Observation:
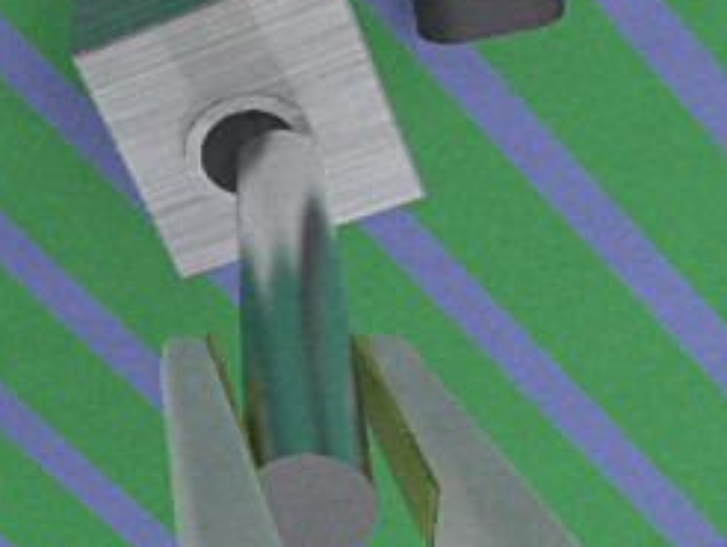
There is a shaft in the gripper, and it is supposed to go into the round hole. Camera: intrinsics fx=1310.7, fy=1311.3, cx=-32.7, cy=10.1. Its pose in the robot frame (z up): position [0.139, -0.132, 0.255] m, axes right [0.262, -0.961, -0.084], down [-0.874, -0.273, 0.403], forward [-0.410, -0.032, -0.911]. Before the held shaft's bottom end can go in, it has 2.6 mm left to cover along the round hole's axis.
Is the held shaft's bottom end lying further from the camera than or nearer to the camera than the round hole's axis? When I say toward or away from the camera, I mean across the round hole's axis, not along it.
Further

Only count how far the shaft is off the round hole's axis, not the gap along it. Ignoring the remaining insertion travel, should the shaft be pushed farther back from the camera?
No.

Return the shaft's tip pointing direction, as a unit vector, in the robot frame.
[0.00, -0.09, -1.00]

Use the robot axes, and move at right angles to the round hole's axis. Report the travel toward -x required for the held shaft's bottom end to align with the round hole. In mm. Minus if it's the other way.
-0.1

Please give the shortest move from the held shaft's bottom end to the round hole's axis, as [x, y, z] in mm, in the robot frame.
[0.1, 5.4, 0.0]

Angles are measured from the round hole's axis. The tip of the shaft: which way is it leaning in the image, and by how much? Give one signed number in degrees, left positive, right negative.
-5°

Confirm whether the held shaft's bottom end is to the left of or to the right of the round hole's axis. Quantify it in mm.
Right, 4.5 mm

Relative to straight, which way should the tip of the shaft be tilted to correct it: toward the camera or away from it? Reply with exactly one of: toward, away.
toward

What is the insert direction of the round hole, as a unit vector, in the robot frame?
[0.00, 0.00, -1.00]

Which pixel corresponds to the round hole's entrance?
[250, 153]

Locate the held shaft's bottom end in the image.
[280, 169]

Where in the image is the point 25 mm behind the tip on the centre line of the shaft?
[287, 245]

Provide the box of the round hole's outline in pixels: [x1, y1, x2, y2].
[200, 109, 300, 196]

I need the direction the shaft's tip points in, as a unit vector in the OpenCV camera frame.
[0.17, -0.38, 0.91]

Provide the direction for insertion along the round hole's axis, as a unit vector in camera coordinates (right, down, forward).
[0.08, -0.40, 0.91]

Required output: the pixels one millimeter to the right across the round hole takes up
5.6

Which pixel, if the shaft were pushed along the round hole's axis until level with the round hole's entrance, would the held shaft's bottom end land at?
[278, 162]

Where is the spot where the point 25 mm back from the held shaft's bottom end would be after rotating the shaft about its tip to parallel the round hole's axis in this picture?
[301, 248]
